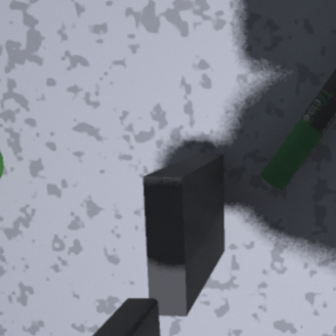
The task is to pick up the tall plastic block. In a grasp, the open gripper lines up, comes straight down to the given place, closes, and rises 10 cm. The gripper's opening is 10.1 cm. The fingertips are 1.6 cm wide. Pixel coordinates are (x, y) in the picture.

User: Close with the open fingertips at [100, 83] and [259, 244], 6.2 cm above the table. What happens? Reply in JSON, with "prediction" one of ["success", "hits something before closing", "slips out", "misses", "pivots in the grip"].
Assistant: {"prediction": "slips out"}
